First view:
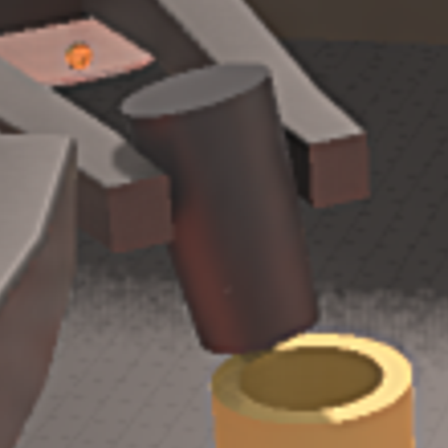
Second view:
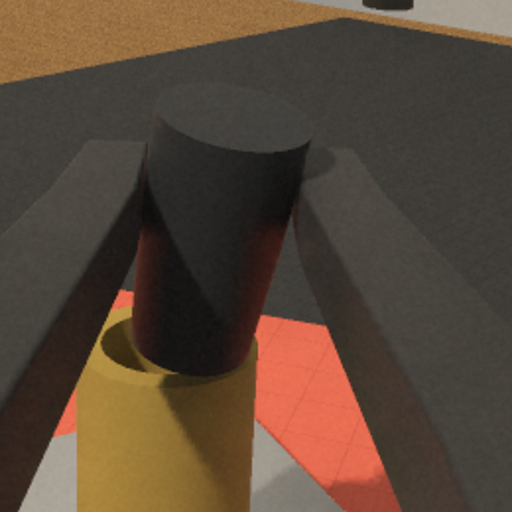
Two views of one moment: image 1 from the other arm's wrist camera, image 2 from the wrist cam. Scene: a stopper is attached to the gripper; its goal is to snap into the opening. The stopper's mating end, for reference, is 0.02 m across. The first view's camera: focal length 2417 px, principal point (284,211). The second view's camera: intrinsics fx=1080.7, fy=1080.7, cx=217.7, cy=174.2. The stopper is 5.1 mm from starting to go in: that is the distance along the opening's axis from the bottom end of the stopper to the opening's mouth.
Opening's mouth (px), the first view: (311,377)
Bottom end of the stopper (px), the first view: (260,328)
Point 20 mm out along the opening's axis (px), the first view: (303,246)
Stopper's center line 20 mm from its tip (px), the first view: (225,198)
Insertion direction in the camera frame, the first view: [0.06, 0.92, 0.38]
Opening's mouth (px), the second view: (167,341)
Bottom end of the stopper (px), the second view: (190,338)
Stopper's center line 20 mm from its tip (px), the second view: (213,221)
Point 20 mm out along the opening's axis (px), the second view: (169,221)
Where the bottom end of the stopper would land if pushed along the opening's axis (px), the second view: (189,369)
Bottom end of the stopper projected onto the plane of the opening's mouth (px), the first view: (262,360)

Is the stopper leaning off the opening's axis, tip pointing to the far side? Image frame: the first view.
No

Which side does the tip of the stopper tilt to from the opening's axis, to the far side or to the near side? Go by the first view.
Near side

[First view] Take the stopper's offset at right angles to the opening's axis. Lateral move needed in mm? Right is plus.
7 mm

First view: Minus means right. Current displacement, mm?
7 mm

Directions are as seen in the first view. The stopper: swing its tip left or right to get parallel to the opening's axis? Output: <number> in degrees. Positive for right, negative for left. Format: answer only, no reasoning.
-11

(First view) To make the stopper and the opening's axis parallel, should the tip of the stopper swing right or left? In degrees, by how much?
11° left

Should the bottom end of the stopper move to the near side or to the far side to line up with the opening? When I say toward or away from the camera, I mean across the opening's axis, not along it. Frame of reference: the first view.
Near side

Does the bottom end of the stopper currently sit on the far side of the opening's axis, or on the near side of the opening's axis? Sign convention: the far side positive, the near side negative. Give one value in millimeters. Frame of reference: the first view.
+6

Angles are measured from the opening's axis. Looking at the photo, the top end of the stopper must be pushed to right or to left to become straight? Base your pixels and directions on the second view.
left

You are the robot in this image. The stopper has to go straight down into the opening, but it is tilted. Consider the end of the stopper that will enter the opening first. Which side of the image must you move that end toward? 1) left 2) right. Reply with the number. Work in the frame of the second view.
2
